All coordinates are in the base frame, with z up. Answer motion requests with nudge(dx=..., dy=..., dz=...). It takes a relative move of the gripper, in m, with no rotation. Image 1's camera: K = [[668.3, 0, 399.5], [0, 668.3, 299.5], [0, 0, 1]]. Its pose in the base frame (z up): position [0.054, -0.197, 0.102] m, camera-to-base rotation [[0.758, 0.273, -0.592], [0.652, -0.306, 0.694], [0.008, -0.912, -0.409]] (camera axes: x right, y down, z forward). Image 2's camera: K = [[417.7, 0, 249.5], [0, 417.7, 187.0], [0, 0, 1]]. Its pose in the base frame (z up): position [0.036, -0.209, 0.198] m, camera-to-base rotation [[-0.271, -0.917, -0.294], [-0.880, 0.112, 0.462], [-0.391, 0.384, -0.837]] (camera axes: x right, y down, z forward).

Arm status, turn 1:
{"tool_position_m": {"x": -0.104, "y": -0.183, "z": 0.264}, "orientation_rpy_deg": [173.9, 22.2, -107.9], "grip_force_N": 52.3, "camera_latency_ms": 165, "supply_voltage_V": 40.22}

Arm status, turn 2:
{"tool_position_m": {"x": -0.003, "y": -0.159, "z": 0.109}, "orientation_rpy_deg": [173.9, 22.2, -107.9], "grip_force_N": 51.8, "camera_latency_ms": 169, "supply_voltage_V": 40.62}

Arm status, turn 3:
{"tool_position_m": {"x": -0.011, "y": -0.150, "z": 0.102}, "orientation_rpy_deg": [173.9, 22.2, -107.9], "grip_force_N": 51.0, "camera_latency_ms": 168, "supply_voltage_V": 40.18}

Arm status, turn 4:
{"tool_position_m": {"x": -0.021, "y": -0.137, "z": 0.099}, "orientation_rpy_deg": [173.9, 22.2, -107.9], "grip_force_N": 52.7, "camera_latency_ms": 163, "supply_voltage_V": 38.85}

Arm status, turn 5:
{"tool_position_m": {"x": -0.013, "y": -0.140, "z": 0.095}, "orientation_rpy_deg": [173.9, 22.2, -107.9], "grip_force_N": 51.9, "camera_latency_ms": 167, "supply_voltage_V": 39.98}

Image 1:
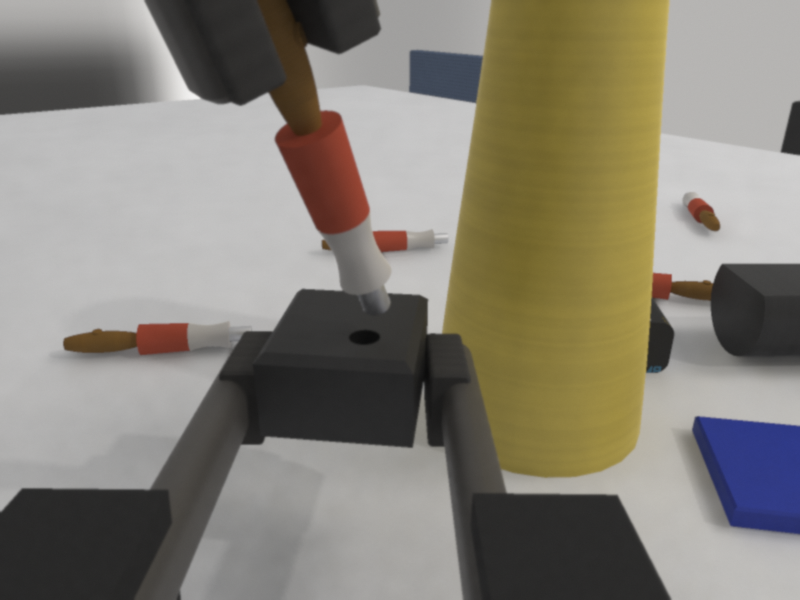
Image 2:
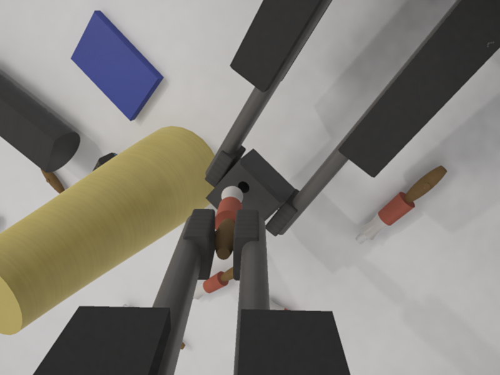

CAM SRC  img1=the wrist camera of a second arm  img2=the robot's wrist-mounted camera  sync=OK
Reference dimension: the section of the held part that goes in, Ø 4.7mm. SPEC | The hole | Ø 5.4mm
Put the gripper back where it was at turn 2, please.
nudge(dx=0.010, dy=-0.019, dz=0.014)

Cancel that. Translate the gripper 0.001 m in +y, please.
nudge(dx=0.000, dy=0.001, dz=0.000)

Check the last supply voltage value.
39.98 V
